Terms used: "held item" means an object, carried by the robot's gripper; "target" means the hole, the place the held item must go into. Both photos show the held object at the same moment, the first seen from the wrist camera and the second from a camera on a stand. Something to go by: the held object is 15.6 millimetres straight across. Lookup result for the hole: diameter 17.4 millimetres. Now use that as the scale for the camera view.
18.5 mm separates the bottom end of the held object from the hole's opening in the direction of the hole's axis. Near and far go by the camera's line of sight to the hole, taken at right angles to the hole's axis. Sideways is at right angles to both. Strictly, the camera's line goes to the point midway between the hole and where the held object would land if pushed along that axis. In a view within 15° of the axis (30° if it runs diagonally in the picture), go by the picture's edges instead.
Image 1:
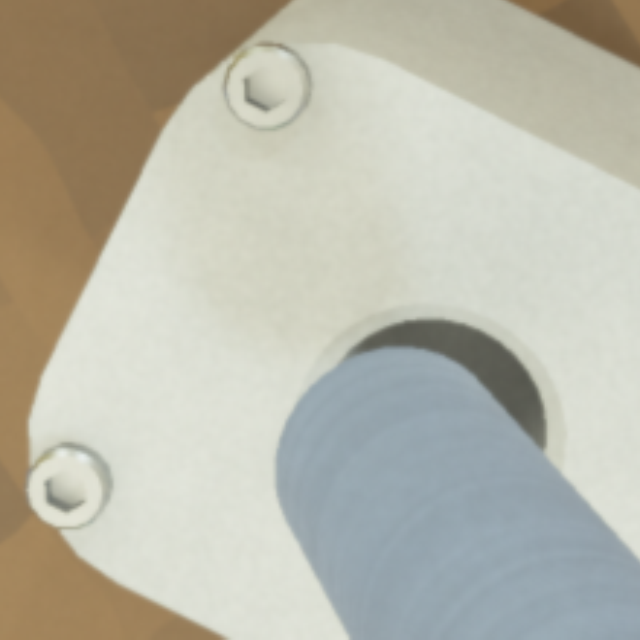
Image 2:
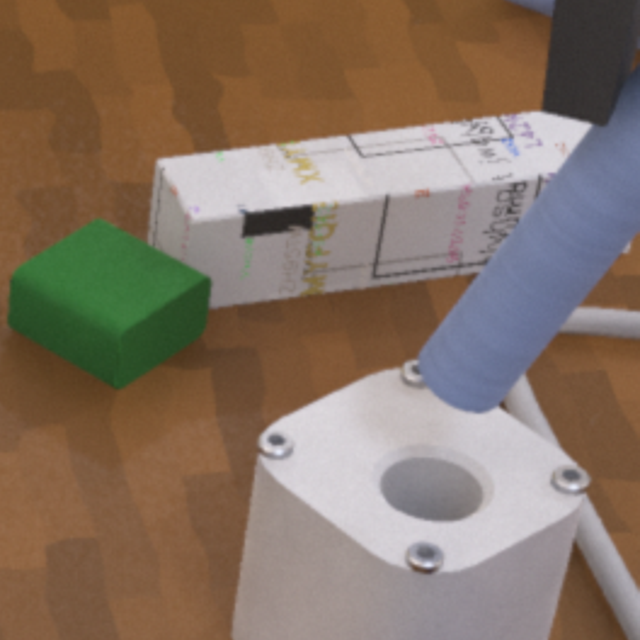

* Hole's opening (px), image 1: (429, 437)
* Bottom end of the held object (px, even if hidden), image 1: (388, 458)
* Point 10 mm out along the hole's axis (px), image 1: (411, 485)
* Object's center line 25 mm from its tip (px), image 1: (485, 595)
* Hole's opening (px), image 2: (432, 482)
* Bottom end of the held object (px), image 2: (457, 380)
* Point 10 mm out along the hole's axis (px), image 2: (442, 437)
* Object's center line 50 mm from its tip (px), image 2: (621, 170)
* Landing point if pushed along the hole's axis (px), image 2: (439, 465)
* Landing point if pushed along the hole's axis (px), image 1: (423, 372)
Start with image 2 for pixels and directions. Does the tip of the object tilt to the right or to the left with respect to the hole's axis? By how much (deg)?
Left, 20.6 degrees
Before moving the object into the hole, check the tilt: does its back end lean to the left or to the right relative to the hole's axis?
Right
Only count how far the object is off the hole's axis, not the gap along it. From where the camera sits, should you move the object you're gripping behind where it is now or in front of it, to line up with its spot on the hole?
In front
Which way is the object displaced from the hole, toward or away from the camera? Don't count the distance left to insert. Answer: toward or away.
away
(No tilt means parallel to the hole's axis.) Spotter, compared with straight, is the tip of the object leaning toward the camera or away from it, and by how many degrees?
Away from the camera, 3.2°
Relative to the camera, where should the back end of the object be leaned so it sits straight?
Away from the camera
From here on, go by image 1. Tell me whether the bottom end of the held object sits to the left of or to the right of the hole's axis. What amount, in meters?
Left, 0.0021 m
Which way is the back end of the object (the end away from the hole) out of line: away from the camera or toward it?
Toward it
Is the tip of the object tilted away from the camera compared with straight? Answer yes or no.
yes
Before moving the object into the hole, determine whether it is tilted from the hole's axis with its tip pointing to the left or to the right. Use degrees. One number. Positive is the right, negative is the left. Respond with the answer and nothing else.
-19.1
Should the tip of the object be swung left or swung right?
It should be swung right.
